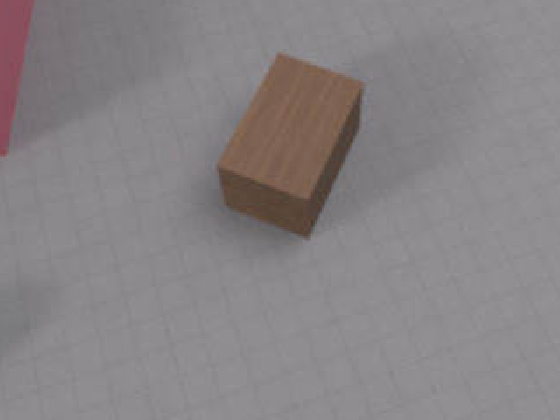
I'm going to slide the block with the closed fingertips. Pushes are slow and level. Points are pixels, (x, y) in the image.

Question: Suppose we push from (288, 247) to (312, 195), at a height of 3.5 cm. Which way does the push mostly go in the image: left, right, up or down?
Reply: up

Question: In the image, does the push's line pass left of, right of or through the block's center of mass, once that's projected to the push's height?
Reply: Right of it

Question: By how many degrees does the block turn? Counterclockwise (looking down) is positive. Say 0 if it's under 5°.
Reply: 6
